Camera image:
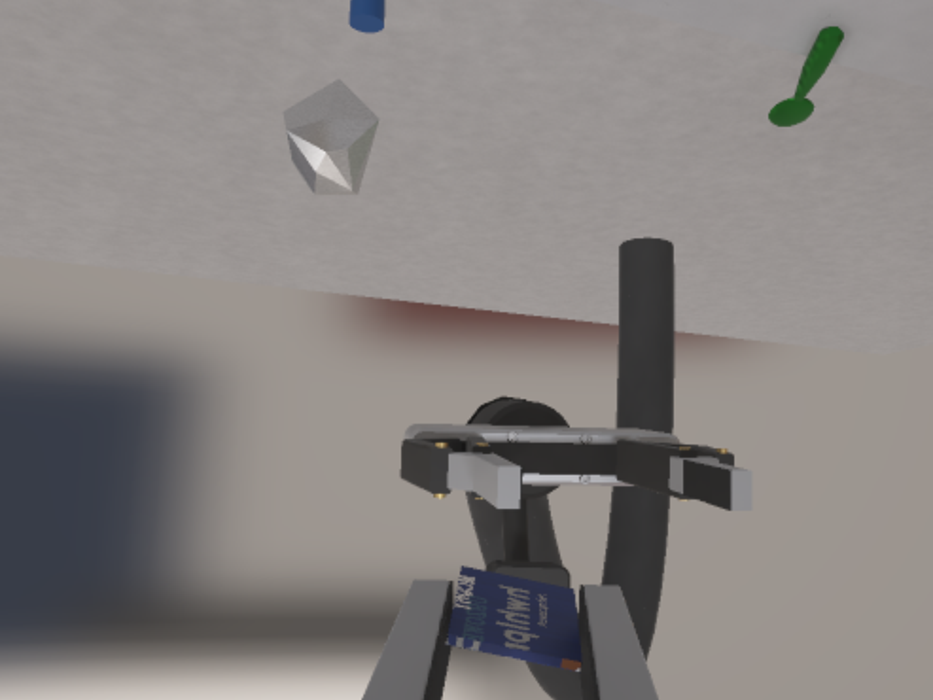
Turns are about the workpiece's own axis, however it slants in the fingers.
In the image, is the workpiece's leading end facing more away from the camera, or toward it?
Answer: Away

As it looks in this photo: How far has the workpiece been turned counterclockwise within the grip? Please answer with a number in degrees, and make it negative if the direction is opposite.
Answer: -10

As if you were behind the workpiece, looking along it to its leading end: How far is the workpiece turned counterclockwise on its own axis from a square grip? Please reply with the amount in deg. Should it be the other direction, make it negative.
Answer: -10
